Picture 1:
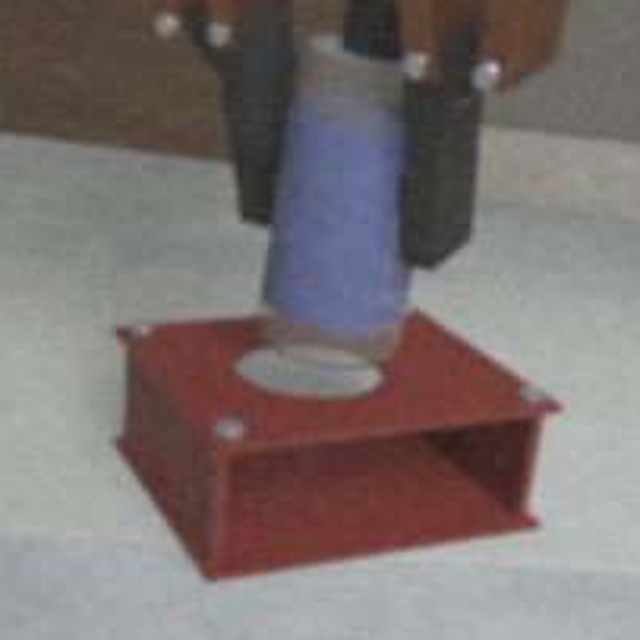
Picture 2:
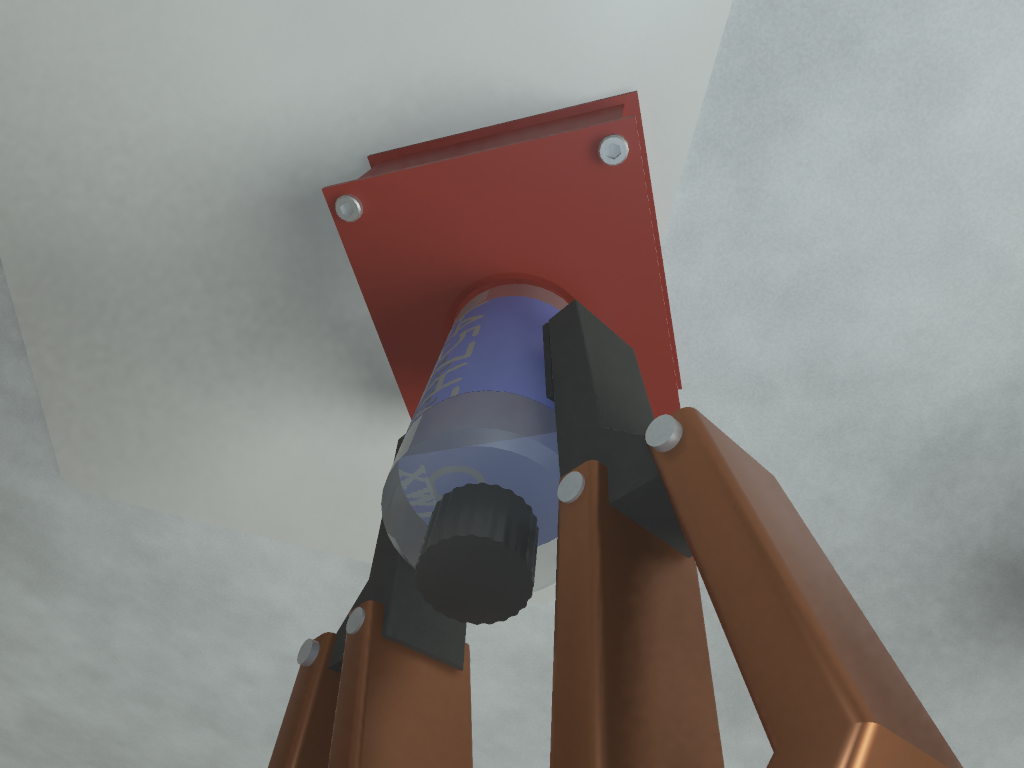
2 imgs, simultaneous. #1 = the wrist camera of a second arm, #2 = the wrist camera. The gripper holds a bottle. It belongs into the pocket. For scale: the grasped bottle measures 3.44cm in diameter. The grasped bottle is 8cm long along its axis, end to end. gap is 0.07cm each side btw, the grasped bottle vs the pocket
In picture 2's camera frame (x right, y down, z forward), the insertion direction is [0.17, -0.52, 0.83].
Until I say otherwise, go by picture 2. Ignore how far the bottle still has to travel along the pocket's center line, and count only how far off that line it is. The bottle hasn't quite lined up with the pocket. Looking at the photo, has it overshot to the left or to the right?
It has overshot to the right.
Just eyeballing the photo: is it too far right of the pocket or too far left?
It's too far right.
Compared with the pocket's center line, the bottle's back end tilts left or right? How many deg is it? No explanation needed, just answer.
Right, 3°
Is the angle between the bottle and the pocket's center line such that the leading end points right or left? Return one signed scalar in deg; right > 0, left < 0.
-3
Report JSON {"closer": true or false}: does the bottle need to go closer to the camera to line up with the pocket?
{"closer": false}
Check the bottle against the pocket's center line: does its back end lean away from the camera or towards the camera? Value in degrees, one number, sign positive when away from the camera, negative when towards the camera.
-5
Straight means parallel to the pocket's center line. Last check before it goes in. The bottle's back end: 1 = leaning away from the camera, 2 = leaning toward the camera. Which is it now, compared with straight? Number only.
2
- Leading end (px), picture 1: (324, 341)
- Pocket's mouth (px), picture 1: (309, 364)
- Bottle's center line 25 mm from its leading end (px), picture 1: (343, 244)
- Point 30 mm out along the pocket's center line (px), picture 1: (319, 245)
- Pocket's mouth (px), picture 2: (517, 344)
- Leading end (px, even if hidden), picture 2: (519, 347)
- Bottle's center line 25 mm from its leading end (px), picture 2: (510, 396)
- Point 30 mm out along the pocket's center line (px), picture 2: (495, 409)
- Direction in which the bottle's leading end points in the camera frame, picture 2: [0.09, -0.47, 0.88]
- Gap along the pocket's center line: 6.7 mm
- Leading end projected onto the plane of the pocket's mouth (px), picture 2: (523, 334)
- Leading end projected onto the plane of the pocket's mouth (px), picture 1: (322, 367)
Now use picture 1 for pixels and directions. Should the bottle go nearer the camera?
No
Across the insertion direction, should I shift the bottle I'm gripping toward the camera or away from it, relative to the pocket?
I should shift it away from the camera.
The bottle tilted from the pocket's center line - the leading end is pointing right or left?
Left
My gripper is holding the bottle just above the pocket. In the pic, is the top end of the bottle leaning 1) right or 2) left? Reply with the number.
1
